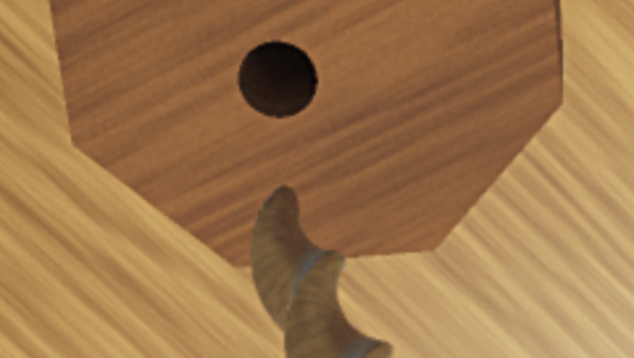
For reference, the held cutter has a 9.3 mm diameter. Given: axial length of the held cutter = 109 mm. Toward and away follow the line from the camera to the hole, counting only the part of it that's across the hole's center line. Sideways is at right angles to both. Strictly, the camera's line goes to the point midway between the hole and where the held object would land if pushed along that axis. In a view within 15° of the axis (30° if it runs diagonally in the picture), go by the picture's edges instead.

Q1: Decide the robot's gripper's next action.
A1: Swing the held cutter's tail end 14° left and 8° away from the camera, pivoting on its leading end. Move the held cutter 7 mm left and 4 mm towards the camera. Then slide it straight in.
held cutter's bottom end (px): [279, 226]
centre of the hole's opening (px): [277, 79]
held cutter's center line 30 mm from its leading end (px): [327, 332]
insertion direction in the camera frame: [-0.02, -0.25, 0.97]
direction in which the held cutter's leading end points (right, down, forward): [-0.30, -0.23, 0.93]
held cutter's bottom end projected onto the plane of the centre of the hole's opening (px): [318, 132]
